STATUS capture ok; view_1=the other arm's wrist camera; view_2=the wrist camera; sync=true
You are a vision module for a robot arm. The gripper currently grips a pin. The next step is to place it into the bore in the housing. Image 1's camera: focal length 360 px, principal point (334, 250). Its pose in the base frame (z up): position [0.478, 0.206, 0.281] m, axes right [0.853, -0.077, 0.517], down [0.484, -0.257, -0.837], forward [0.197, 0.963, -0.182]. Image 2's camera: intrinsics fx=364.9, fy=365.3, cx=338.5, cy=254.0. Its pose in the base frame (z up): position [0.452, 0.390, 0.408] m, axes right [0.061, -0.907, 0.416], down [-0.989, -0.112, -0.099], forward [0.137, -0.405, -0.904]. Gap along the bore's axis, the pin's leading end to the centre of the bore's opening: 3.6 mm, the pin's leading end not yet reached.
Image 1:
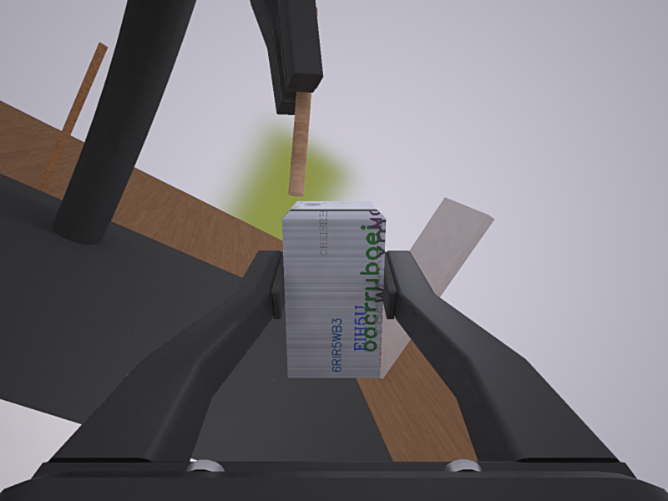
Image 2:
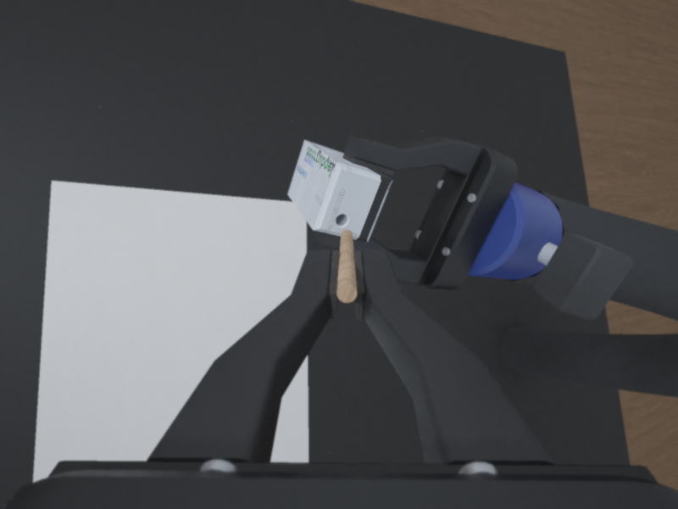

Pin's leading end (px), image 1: (296, 194)
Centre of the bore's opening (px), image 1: (311, 204)
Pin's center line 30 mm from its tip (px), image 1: (302, 108)
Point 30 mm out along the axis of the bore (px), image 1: (310, 109)
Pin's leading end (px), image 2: (346, 235)
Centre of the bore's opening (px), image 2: (342, 220)
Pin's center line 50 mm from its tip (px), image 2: (346, 271)
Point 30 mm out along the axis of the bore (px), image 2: (369, 249)
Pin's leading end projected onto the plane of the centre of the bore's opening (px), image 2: (343, 232)
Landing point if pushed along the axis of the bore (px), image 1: (296, 205)

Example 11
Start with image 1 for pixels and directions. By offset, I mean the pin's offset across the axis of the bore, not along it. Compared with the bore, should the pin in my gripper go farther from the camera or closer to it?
It should go farther from the camera.

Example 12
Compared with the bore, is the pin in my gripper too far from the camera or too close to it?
It's too close to the camera.

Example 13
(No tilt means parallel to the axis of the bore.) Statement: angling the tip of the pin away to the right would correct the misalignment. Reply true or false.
true

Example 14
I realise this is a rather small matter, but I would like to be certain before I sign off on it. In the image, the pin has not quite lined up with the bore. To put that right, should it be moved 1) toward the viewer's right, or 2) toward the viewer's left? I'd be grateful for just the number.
1

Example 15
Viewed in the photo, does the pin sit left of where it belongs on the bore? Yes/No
Yes

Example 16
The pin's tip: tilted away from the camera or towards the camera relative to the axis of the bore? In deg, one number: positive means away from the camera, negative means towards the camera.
-22.3

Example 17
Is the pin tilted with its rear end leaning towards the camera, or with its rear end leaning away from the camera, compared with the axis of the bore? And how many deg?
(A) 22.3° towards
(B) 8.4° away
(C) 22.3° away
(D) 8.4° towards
C

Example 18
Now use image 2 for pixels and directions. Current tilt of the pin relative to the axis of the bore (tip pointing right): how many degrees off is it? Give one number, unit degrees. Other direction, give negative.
19.7

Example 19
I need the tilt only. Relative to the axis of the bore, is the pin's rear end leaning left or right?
Left
